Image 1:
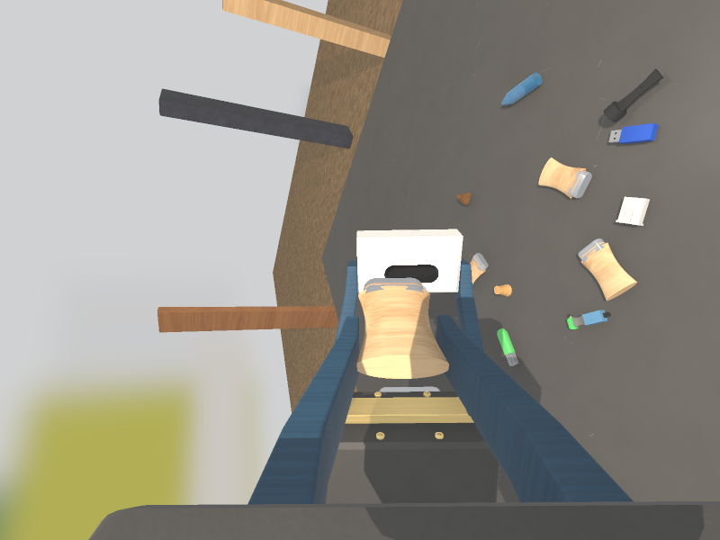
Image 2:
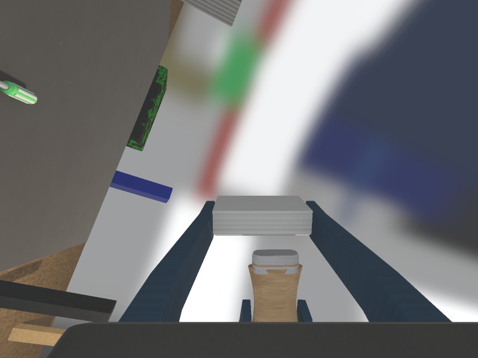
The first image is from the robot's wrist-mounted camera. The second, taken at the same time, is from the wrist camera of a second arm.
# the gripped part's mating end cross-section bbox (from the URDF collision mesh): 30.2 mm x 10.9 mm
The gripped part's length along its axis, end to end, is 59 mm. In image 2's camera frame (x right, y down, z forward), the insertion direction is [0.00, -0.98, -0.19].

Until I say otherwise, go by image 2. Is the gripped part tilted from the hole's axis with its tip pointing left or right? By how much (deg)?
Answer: Left, 1°
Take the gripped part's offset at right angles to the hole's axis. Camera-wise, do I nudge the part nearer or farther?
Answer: nearer
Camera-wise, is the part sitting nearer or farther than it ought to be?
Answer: farther
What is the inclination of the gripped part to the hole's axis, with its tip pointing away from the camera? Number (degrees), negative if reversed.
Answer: 6
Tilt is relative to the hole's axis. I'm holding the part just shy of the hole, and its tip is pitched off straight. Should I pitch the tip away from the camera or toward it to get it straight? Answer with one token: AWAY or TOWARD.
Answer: TOWARD
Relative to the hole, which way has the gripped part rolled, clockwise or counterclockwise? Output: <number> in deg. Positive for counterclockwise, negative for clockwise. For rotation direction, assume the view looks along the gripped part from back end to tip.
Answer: 0
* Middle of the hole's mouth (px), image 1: (411, 274)
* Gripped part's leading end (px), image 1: (392, 286)
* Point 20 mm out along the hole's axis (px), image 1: (416, 289)
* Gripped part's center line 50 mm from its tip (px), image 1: (400, 350)
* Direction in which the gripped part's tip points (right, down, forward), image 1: [0.02, -0.47, 0.88]
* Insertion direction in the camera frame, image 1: [0.01, -0.37, 0.93]
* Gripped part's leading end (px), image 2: (275, 252)
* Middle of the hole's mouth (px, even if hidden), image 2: (257, 228)
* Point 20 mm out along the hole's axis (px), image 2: (257, 257)
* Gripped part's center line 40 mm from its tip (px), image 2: (275, 310)
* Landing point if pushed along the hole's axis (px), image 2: (276, 228)
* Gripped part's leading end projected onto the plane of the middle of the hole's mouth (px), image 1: (390, 274)
